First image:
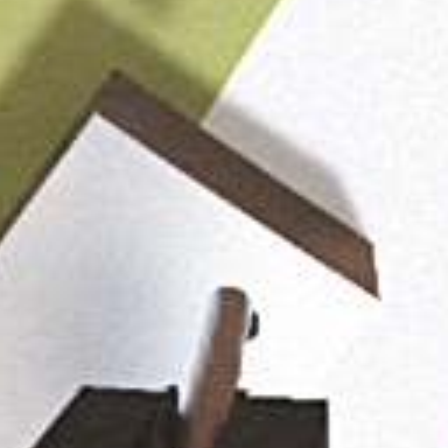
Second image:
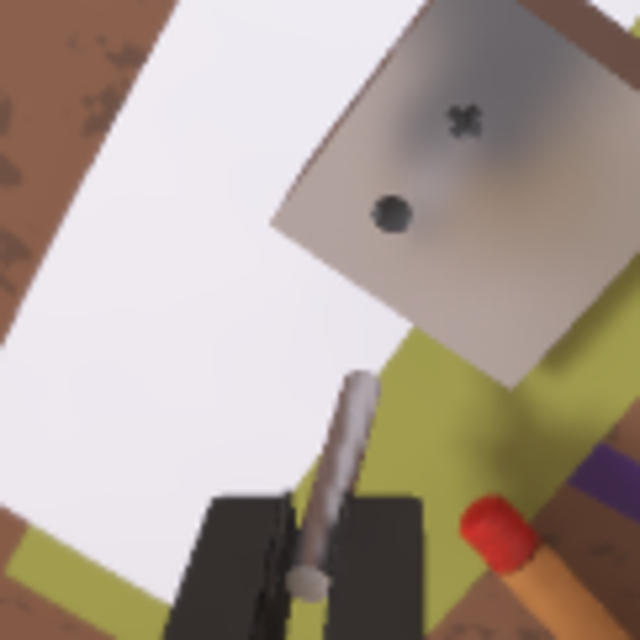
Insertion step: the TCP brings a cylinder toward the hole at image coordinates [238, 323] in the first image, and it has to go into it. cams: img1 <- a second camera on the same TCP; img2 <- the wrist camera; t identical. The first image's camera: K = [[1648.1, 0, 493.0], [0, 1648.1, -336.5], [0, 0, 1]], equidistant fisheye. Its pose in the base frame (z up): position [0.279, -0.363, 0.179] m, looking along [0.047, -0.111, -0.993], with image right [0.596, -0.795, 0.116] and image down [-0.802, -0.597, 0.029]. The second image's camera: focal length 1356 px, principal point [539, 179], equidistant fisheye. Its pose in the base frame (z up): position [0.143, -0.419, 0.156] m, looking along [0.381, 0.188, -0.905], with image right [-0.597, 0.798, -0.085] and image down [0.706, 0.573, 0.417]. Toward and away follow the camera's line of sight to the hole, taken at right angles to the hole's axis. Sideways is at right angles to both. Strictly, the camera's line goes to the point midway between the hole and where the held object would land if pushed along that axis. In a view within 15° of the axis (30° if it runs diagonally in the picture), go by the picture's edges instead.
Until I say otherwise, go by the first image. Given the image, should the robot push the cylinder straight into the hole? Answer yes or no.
No. Tilt the cylinder's back end 3° right, pivoting on its tip. Move the cylinder 1.0 mm right and 10.7 mm farther from the camera. Then guide it straight in.

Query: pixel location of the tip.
[229, 305]

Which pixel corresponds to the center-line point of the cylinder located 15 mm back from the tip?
[215, 377]

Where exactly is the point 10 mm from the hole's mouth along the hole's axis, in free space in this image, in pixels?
[235, 364]

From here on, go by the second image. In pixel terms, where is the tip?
[362, 385]

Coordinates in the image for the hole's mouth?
[392, 214]

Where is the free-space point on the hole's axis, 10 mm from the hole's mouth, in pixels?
[375, 255]

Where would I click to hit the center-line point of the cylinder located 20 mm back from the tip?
[330, 501]

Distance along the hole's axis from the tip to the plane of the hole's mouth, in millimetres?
19.6 mm

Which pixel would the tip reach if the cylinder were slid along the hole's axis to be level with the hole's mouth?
[394, 295]

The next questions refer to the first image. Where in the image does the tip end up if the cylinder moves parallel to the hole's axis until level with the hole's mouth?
[236, 229]
